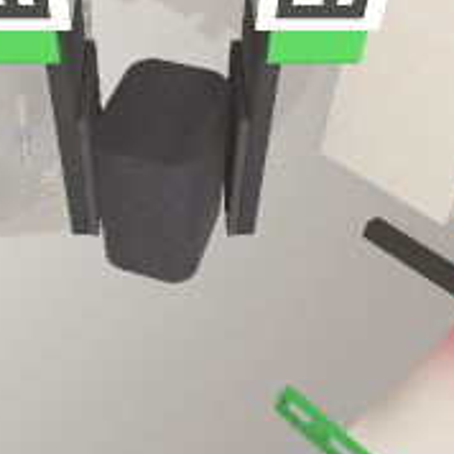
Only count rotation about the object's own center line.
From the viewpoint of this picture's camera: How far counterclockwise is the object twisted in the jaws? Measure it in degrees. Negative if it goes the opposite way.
-19
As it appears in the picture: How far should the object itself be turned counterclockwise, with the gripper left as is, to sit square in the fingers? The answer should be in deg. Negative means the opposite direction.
19
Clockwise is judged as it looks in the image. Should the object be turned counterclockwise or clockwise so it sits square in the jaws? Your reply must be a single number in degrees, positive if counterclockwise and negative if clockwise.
19
